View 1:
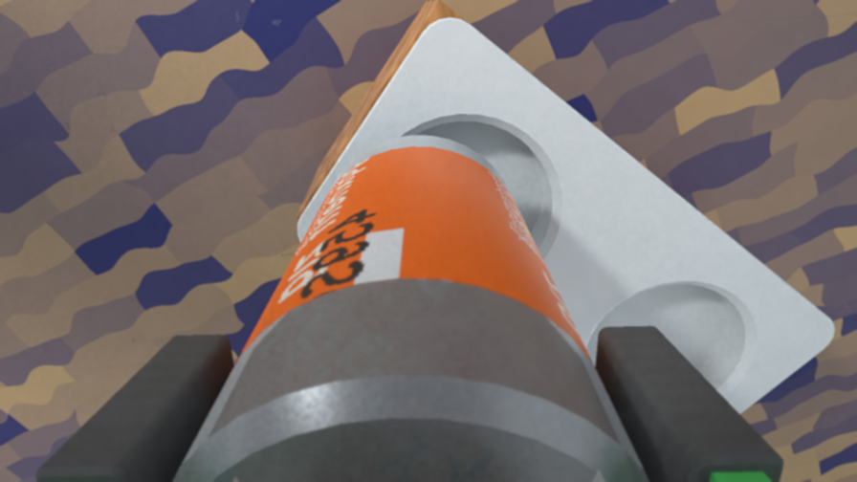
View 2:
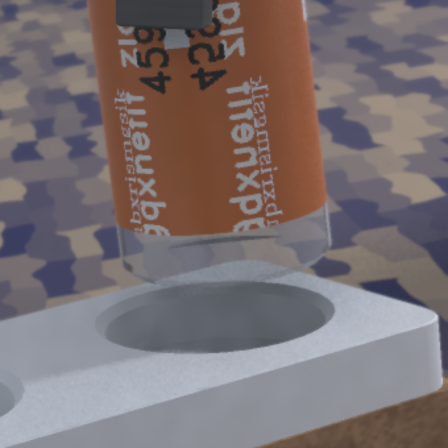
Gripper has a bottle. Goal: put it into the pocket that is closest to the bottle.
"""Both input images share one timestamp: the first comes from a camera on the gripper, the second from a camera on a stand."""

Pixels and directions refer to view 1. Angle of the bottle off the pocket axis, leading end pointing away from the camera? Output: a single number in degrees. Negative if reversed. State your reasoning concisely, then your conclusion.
If it were straight, the bottle would be seen about 22° from end-on
It's seen about 24° from end-on
Its tail end leans 24 - 22 = 2° away from the camera, so its leading end points toward the camera
Answer: -2

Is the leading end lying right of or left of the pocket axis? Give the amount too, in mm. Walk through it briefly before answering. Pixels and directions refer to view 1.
Leading end at [419, 228], pocket at [462, 215]
Gap along the axis ≈ 9.0 mm
Pushed straight in, it lands at [420, 214]
Its miss has a component of 42.2 px left
Scale that way ≈ 4.0 px/mm
Offset = 42.2 / 4.0 = 10.6 mm
Answer: 10.6 mm left

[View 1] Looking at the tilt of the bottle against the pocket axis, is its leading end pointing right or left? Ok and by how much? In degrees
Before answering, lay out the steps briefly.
Leading end at [419, 228]
50 mm back along its center line: [416, 373]
If it were straight, that would be at [416, 366]
The difference has a component of 1.1 px left
At about 7.24 px/mm, that's 1.1 / 7.24 = 0.2 mm
Its tail end leans asin(0.2 / 50) = 0° that way
Answer: 0 degrees

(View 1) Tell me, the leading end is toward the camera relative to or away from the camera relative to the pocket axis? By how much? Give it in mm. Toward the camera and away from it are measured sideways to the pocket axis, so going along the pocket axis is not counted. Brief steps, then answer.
View 1: leading end at [419, 228], pocket at [462, 215]
View 2: leading end at [226, 260], pocket at [212, 315]
Let g be the gap along the axis, d the offset away from view 1's camera, and s the offset to the right in view 1
s ≈ -10.6 mm
In view 1 it looks 0.9 mm out along the axis: 0.36 g + 0.93 d + 0.11 s = 0.9
In view 2 it looks 11.5 mm out along the axis: 0.95 g + 0.08 d - 0.29 s = 11.5
Solving: g = 9.0 mm, d = -1.3 mm
Answer: 1.3 mm toward

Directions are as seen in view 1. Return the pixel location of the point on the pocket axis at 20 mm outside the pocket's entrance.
[469, 248]

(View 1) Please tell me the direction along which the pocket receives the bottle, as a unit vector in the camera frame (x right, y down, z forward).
[0.00, -0.40, 0.92]

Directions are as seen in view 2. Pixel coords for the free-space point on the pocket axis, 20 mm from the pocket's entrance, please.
[204, 223]

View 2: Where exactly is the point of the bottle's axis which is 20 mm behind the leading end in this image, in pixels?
[215, 170]

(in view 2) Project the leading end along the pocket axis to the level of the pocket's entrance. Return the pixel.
[229, 300]
